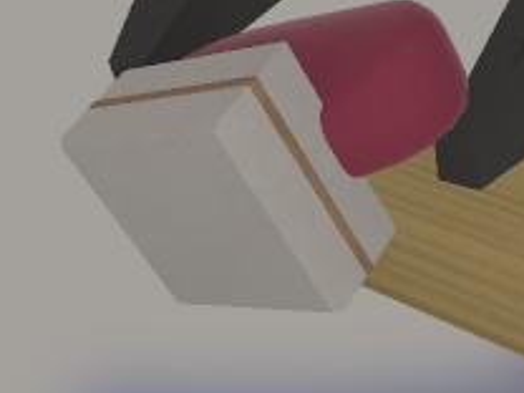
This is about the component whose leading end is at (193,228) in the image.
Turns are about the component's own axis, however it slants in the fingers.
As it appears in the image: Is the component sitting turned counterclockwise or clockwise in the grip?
counterclockwise
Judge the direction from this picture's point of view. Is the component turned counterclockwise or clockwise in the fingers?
counterclockwise
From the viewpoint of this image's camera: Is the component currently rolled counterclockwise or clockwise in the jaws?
counterclockwise
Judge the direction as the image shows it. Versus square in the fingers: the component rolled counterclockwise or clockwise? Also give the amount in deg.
22° counterclockwise
